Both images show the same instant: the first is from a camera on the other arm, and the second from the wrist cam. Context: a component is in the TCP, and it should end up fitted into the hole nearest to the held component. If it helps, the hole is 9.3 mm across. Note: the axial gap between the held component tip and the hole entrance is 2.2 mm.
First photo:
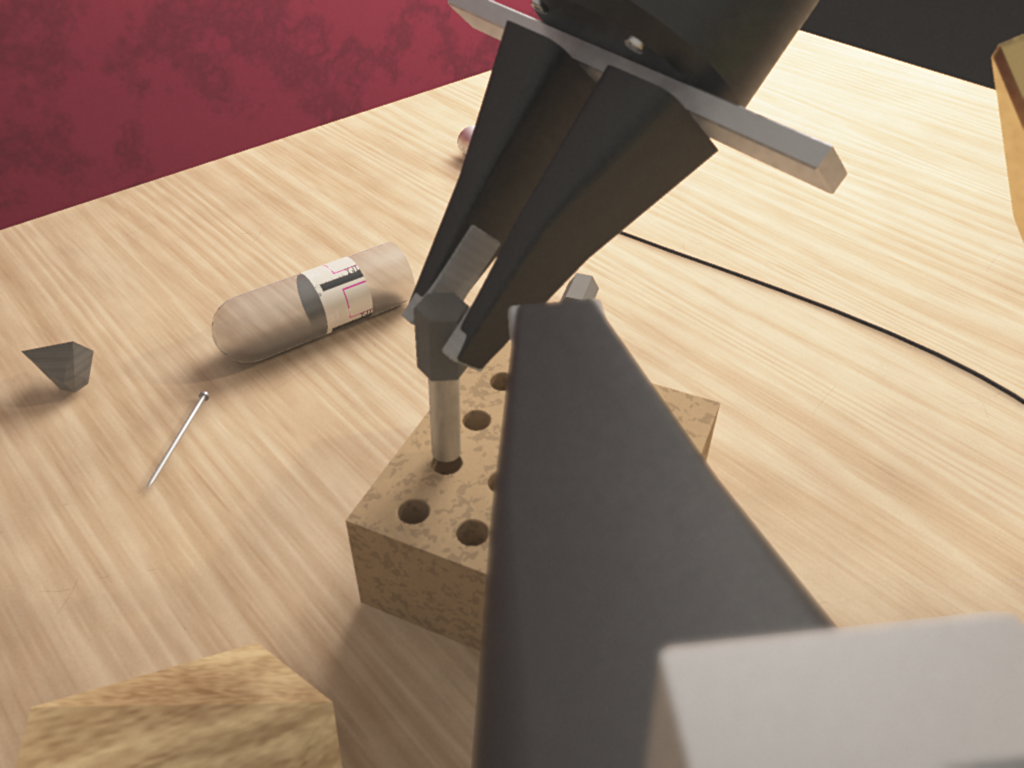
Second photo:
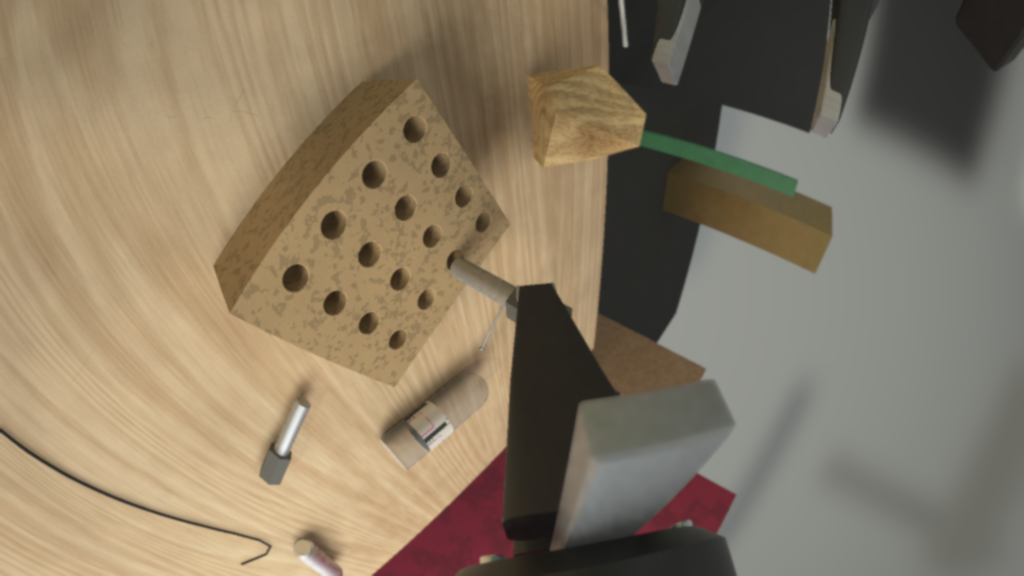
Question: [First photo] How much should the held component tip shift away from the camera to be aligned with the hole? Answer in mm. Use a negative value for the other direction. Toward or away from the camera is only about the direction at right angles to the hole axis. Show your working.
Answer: The first photo: tip at [446, 453], hole at [446, 463]
The second photo: tip at [457, 266], hole at [455, 260]
Let g be the gap along the axis, d the offset away from the first photo's camera, and s the offset to the right in the first photo
s ≈ 0.1 mm
In the first photo it looks 3.1 mm out along the axis: 0.69 g + 0.73 d = 3.1
In the second photo it looks 2.1 mm across the axis (down is positive): 0.95 d + 0.3 s = 2.1
Solving: g = 2.2 mm, d = 2.2 mm
So: -2.2

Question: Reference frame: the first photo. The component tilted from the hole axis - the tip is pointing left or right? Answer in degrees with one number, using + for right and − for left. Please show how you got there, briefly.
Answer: Tip at [446, 453]
50 mm back along its center line: [442, 322]
If it were straight, that would be at [438, 323]
The difference has a component of 3.2 px right
At about 3.74 px/mm, that's 3.2 / 3.74 = 0.9 mm
Its tail end leans asin(0.9 / 50) = 1° that way, so its tip points left
So: -1

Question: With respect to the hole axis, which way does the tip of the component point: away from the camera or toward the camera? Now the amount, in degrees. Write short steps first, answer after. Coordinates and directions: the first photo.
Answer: Tip at [446, 453]
50 mm back along its center line: [442, 322]
If it were straight, that would be at [438, 323]
The difference has a component of 0.8 px away from the camera
At about 2.25 px/mm, that's 0.8 / 2.25 = 0.4 mm
Its tail end leans asin(0.4 / 50) = 0° that way
So: 0°
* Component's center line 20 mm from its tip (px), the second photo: [489, 285]
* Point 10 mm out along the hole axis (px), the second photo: [471, 268]
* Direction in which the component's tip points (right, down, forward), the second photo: [-0.74, -0.41, 0.54]
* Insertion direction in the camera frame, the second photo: [-0.75, -0.40, 0.52]
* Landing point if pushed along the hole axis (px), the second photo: [453, 264]
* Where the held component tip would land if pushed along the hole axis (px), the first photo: [446, 457]
